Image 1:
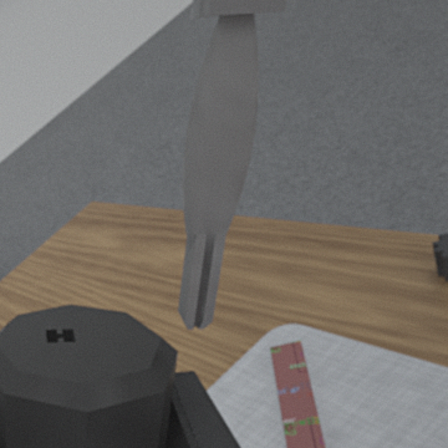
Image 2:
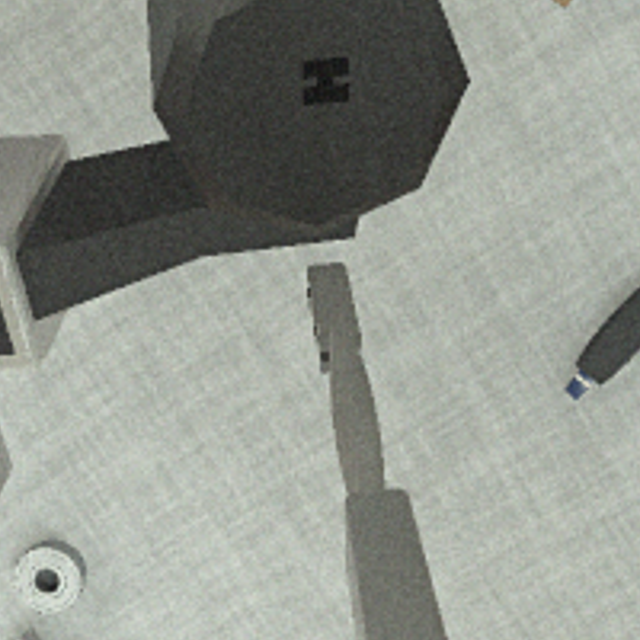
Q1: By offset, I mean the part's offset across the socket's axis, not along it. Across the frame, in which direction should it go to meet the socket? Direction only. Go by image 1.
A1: left
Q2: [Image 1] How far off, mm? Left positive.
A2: -18.8 mm
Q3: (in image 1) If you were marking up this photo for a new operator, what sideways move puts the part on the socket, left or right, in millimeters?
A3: Left, 18.8 mm
